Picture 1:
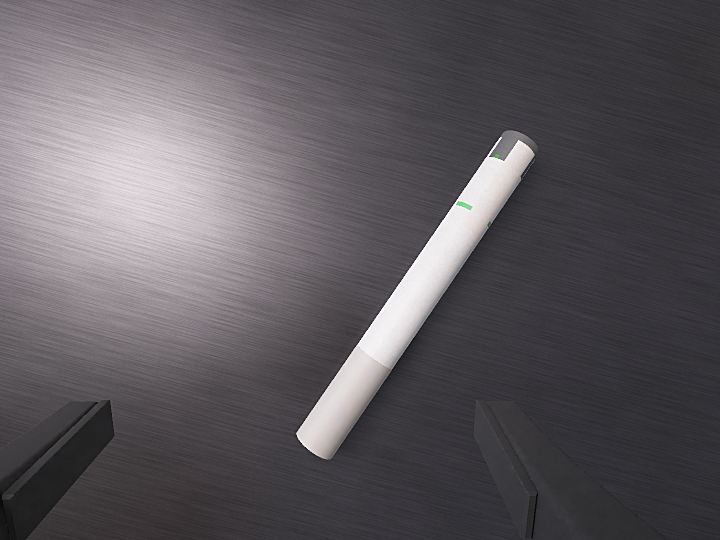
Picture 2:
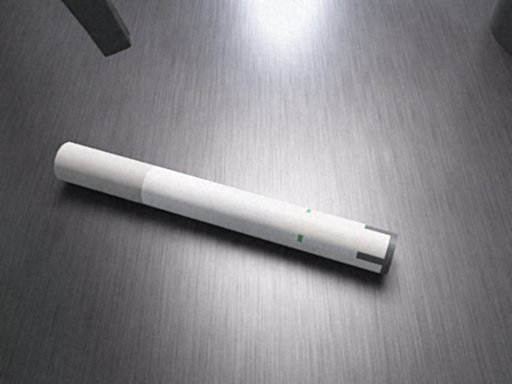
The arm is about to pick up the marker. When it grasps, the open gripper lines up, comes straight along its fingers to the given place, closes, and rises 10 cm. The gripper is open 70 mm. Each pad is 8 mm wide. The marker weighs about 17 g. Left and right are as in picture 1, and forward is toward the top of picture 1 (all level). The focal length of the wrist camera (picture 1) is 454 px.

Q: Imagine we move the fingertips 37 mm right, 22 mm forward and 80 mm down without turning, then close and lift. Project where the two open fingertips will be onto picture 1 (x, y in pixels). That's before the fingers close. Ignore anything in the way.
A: (326, 293) and (512, 293)

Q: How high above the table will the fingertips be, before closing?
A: 12 mm

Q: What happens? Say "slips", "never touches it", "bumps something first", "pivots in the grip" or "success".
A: slips
